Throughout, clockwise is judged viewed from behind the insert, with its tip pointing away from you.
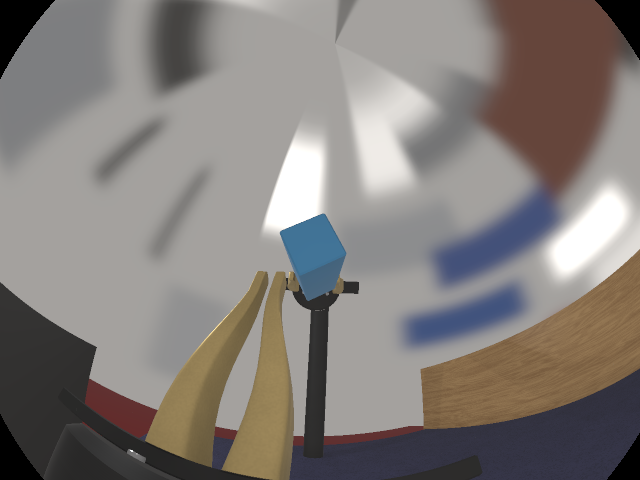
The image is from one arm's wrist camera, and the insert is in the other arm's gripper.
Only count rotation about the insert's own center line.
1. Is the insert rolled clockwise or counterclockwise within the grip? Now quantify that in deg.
28° clockwise
